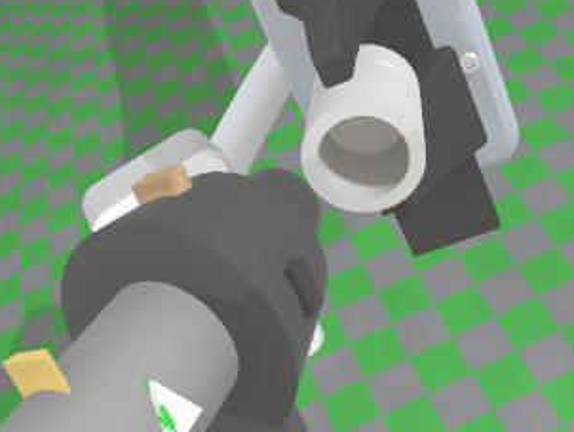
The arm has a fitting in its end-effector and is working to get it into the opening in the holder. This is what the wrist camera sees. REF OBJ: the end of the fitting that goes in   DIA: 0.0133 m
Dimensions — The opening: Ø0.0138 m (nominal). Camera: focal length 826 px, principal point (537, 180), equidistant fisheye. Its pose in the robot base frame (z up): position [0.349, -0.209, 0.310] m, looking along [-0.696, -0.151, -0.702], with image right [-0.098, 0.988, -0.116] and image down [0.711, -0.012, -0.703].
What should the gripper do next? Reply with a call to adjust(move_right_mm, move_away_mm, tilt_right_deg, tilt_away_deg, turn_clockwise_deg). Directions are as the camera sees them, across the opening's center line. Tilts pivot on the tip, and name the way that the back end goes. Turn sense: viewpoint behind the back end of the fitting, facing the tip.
adjust(11.3, -7.4, 16, 0, 0)
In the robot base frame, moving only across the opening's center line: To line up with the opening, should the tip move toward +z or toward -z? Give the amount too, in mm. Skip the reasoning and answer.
+z, 2 mm
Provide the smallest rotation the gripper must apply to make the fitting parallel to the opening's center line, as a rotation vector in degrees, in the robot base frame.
[-5, 5, 15]
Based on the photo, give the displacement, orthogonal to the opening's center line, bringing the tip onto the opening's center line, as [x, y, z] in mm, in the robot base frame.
[-4.5, 12.6, 2.4]
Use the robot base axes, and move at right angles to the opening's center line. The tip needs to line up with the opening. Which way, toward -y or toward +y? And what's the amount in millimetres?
+y, 13 mm
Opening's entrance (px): (363, 158)
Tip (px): (280, 206)
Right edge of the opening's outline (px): (409, 164)
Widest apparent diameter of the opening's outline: 93 px
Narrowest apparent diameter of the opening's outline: 82 px
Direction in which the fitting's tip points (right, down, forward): [0.11, -0.43, 0.90]
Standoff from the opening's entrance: 4 mm
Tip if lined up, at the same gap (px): (362, 172)
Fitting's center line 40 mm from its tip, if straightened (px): (248, 399)
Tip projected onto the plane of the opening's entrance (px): (283, 192)
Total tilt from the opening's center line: 16°
